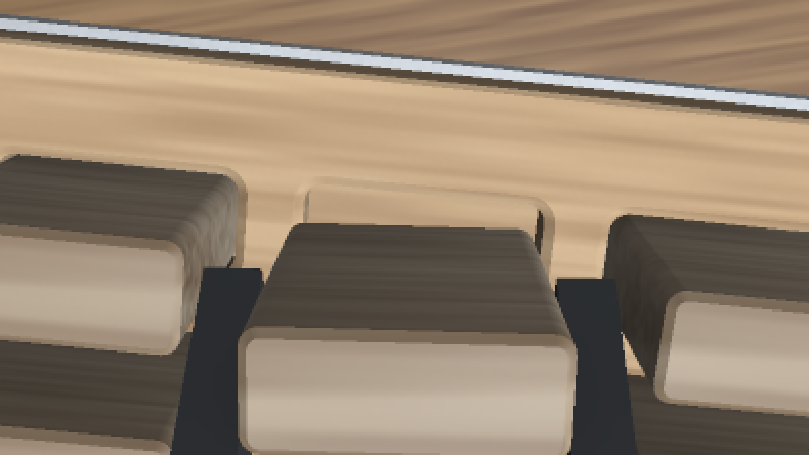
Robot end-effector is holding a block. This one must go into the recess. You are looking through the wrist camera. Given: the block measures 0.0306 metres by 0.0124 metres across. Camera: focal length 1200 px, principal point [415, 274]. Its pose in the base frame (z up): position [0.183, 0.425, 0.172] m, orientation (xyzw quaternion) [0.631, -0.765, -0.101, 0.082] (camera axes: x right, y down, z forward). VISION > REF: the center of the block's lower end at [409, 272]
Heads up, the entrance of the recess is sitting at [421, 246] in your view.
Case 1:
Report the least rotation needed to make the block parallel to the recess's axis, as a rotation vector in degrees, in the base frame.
[0, 0, 0]
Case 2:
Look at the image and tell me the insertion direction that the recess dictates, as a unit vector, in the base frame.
[0.00, 0.00, -1.00]
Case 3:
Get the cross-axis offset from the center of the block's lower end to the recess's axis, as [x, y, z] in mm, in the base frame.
[1.4, -1.8, 0.0]
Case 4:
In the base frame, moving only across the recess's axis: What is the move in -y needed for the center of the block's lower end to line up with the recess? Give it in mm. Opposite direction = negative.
2
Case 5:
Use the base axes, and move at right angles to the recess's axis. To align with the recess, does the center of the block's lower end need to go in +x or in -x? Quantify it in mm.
+x, 1 mm
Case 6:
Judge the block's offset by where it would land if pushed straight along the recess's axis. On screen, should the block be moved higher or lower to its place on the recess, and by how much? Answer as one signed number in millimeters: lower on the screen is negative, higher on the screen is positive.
+2 mm
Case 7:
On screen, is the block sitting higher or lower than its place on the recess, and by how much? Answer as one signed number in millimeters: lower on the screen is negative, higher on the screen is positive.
-2 mm
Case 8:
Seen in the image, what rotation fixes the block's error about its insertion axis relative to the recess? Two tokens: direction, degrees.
clockwise 4
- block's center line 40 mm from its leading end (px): [406, 382]
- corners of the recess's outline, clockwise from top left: [304, 184], [547, 208], [534, 306], [297, 283]
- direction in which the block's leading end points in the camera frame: [0.00, -0.26, 0.97]
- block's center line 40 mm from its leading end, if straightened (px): [406, 382]
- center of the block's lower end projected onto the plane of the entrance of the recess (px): [410, 259]
